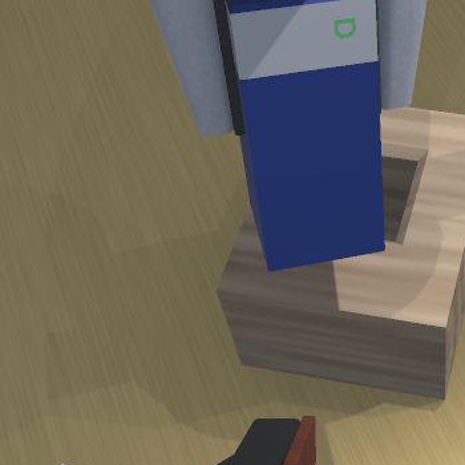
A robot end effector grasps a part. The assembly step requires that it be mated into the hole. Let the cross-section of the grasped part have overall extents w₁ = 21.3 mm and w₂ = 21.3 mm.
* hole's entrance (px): (354, 186)
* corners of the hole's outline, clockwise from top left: (315, 139), (418, 154), (395, 236), (287, 219)
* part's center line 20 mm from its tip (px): (306, 137)
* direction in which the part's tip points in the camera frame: [-0.01, 0.72, 0.70]
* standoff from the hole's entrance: 14.0 mm
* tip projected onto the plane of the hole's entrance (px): (323, 273)

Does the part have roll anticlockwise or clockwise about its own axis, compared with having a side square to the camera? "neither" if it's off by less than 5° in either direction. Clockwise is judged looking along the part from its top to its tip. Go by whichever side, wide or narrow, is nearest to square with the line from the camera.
anticlockwise

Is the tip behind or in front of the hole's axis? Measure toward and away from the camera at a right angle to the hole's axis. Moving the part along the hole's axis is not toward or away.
in front

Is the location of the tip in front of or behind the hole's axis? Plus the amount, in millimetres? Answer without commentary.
21.8 mm in front

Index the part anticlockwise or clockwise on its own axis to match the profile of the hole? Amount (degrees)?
28° clockwise

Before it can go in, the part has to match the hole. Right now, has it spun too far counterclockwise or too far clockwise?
counterclockwise

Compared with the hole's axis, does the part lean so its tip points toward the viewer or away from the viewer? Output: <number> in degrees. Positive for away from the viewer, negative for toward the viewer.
-13

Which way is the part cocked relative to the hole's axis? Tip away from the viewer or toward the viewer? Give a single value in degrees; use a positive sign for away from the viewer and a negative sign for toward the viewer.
-13
